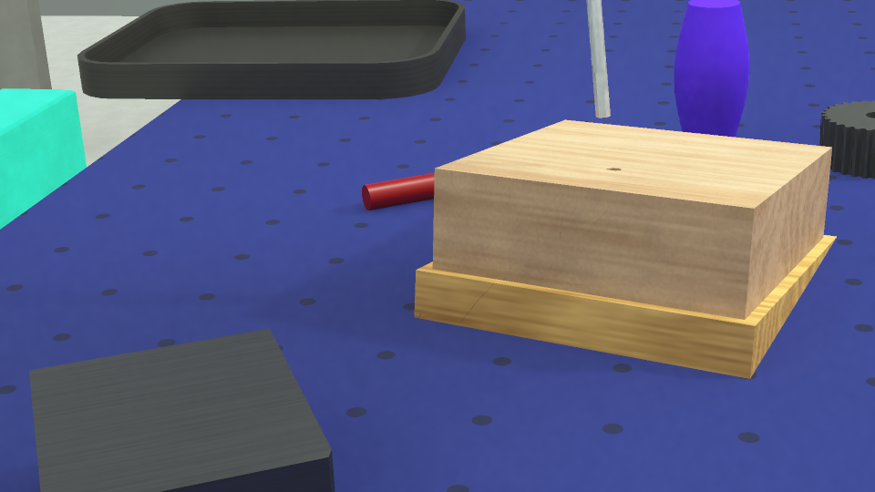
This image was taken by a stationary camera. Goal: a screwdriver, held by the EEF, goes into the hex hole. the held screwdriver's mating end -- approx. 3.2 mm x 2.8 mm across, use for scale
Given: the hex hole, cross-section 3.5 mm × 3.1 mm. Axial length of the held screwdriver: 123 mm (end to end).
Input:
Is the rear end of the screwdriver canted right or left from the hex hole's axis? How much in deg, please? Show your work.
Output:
Tip at (603, 117)
20 mm back along its center line: (595, 25)
If it were straight, that would be at (608, 25)
The difference has a component of 12.3 px left
At about 4.64 px/mm, that's 12.3 / 4.64 = 2.7 mm
Its rear end leans asin(2.7 / 20) = 8° that way, so its tip points right
So: 8 degrees left
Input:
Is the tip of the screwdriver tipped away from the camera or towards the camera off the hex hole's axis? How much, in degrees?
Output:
3 degrees towards
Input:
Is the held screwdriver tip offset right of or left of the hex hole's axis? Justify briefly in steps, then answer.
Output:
Tip at (603, 117), hex hole at (613, 168)
Gap along the axis ≈ 11.4 mm
Pushed straight in, it lands at (600, 167)
Its miss has a component of 13.4 px left
Scale that way ≈ 4.54 px/mm
Offset = 13.4 / 4.54 = 3.0 mm
So: left
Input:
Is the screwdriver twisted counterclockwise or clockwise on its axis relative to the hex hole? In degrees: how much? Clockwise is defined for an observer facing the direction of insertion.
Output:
Unclear from this view: somewhere between 9 degrees clockwise and 23 degrees counterclockwise. I'd look again from closer, or from another side.
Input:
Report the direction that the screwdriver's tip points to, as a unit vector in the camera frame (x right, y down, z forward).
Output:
[0.10, 0.98, 0.19]
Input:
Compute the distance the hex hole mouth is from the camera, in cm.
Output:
29.4 cm
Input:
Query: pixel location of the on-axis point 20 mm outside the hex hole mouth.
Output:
(618, 78)
